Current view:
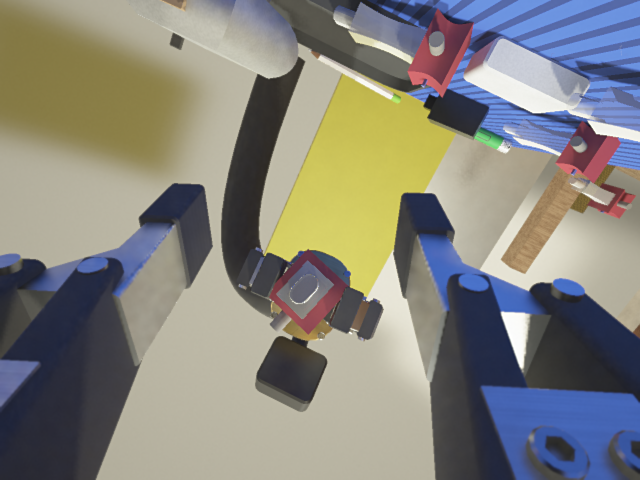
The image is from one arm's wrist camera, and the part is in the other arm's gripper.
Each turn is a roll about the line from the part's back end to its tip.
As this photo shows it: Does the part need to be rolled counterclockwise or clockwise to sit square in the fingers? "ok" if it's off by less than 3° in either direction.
counterclockwise
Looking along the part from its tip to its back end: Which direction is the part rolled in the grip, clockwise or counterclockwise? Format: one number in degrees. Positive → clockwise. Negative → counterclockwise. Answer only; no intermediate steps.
20
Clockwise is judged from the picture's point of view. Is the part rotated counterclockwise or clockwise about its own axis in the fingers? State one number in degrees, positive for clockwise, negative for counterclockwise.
20
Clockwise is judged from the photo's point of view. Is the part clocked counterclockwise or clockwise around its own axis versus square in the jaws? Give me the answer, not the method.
clockwise
